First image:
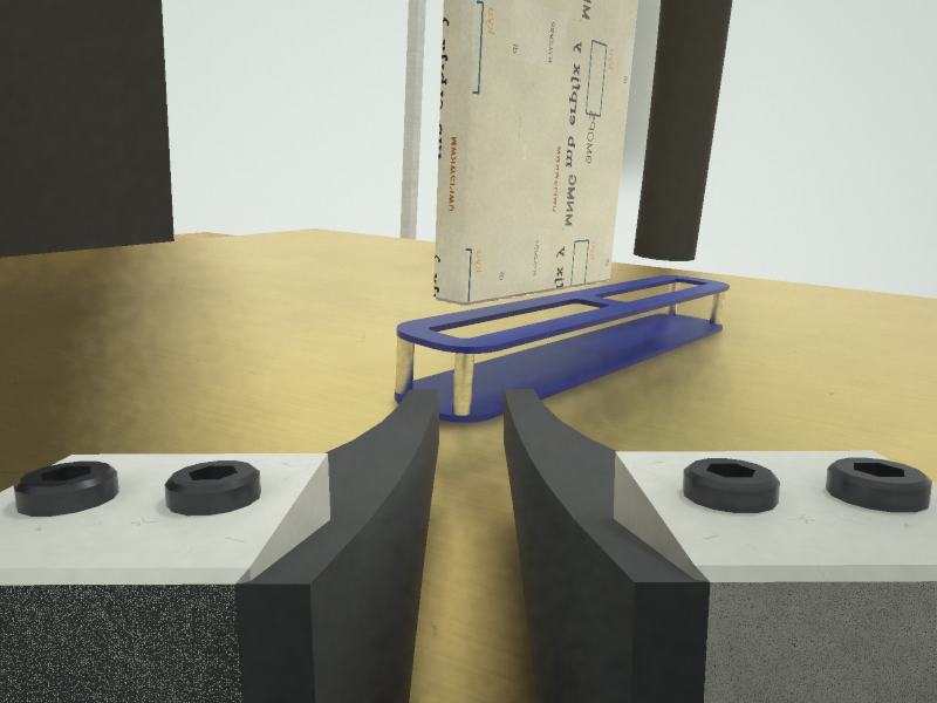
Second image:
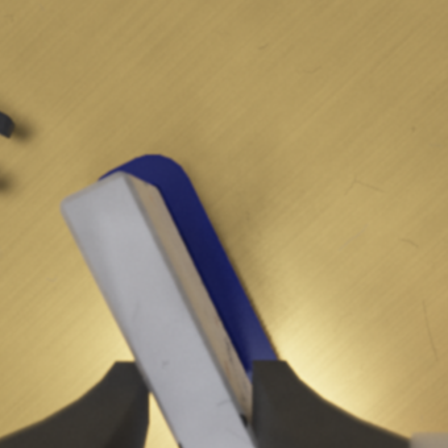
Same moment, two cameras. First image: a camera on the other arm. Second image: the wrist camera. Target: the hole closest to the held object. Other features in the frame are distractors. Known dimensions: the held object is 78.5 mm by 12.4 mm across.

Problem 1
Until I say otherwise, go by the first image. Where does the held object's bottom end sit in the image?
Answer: [531, 289]
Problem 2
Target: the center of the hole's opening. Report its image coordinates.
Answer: [529, 315]
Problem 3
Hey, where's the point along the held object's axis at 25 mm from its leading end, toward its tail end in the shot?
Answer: [537, 208]
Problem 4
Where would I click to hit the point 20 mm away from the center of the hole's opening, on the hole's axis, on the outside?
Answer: [535, 252]
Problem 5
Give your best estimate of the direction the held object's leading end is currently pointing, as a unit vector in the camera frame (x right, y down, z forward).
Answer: [-0.05, 0.97, 0.25]
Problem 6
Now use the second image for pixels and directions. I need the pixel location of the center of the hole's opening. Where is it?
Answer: [193, 309]
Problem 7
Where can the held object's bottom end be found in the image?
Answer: [193, 312]
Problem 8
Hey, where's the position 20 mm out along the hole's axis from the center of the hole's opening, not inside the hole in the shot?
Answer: [193, 319]
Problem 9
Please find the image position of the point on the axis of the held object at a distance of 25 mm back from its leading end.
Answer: [194, 325]
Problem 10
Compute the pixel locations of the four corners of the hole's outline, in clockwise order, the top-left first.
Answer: [113, 201], [157, 179], [271, 412], [229, 432]
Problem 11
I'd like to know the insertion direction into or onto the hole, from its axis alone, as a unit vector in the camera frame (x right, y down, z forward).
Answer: [0.01, -0.15, 0.99]
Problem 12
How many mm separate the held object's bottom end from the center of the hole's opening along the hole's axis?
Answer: 8 mm
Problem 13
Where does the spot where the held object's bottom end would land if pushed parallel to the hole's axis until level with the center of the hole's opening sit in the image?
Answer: [194, 309]
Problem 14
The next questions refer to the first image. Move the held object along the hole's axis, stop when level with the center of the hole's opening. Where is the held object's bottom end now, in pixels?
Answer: [529, 315]
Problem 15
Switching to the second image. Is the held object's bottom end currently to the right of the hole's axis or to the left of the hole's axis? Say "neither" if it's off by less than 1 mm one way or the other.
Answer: neither
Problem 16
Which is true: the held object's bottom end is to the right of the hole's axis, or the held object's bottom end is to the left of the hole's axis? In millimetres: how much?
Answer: 0 mm
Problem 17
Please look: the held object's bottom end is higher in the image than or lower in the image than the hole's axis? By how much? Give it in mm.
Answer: 0 mm
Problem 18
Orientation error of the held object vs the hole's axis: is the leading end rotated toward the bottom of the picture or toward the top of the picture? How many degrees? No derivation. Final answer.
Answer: Down, 1°
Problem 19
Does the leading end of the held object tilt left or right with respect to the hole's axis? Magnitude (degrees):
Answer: Left, 1°
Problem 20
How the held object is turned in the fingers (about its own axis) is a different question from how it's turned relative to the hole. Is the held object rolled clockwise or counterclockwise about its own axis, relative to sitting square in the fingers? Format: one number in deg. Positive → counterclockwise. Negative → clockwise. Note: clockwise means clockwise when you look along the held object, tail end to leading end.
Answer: 25
